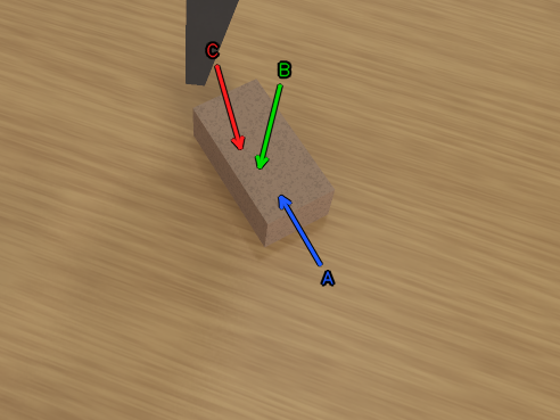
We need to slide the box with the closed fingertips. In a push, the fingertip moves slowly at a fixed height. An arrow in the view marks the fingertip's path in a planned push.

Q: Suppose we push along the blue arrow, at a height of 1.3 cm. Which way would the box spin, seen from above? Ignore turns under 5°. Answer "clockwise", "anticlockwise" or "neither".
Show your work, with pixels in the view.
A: The push goes from (320, 264) to (281, 197).
In the view, it goes mostly up.
The center of mass is at (260, 161).
The push's line passes through the center of mass.
Pushing up, through the center of mass, slides it with almost no turn.
Answer: neither
